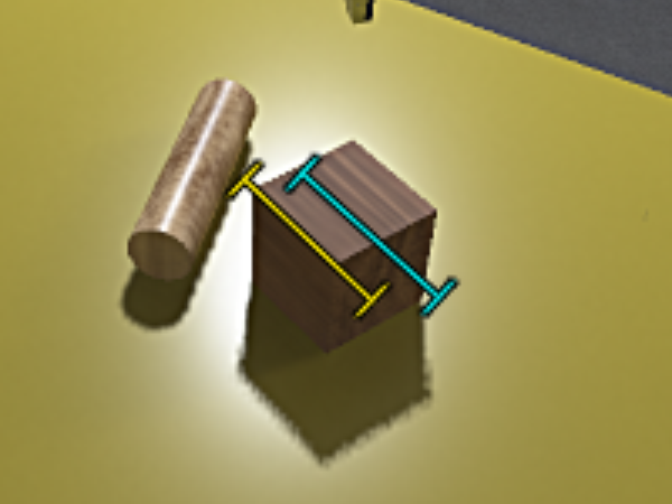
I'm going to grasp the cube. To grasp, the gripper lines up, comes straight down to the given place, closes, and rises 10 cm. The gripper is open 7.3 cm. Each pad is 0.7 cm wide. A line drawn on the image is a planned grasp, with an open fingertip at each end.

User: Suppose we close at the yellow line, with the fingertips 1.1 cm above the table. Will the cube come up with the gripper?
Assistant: No
